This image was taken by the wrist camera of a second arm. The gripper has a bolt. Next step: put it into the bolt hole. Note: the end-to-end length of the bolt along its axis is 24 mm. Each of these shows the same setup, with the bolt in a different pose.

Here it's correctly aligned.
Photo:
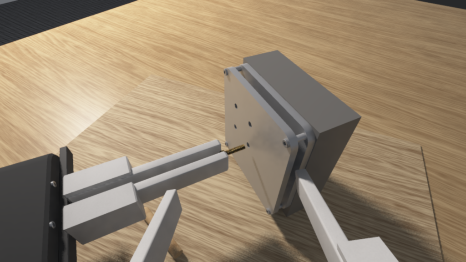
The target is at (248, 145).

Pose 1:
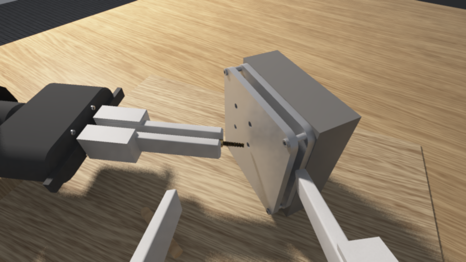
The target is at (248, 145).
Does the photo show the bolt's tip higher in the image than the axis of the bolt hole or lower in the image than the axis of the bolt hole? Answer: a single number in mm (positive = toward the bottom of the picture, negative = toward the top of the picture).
-1

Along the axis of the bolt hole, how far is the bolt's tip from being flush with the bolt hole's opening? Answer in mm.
4 mm

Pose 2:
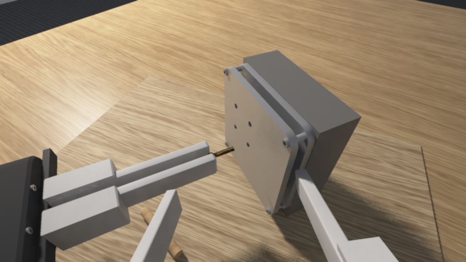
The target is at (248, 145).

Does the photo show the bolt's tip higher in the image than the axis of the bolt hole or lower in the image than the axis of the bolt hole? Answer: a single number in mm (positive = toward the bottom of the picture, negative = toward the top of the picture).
-2

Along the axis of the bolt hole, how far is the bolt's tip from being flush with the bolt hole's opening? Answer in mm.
15 mm

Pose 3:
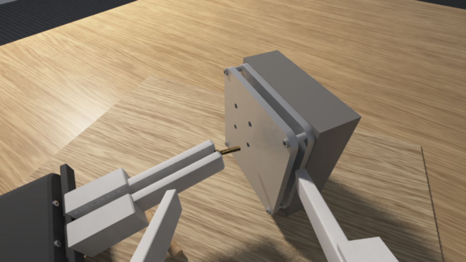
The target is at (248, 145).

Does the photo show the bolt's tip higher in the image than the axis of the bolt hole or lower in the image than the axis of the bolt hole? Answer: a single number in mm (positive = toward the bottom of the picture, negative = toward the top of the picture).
0

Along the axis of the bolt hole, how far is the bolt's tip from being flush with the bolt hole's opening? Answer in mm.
9 mm

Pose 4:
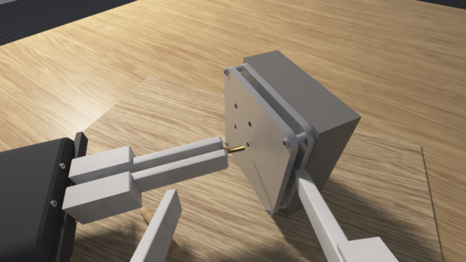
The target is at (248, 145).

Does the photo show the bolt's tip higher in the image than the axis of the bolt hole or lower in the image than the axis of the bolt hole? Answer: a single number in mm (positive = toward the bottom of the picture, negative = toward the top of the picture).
+1

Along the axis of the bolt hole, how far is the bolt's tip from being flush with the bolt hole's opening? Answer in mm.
5 mm

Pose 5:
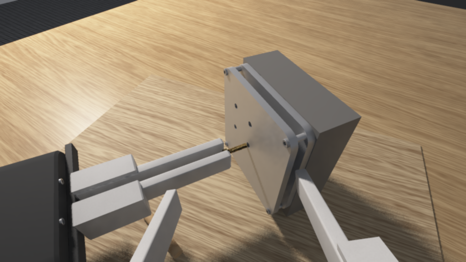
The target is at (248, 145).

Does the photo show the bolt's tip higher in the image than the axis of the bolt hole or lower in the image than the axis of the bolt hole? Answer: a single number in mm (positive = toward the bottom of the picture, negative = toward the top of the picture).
-1

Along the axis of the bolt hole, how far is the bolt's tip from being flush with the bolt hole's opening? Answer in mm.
0 mm

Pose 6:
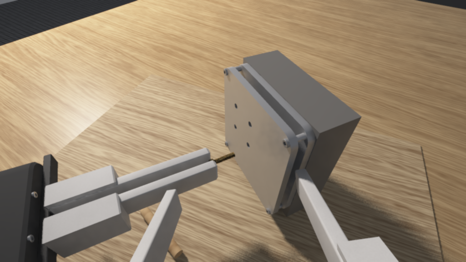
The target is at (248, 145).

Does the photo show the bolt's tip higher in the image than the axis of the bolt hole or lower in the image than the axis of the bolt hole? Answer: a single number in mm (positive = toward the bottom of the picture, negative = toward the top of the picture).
+4

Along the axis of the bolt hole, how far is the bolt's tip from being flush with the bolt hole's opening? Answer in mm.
16 mm

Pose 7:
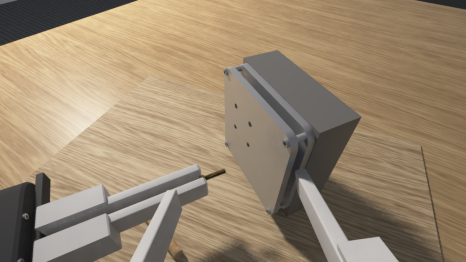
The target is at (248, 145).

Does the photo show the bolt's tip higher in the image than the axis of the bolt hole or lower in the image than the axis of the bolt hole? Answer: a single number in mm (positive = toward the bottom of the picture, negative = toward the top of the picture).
+15

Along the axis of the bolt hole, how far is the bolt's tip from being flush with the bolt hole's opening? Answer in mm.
28 mm
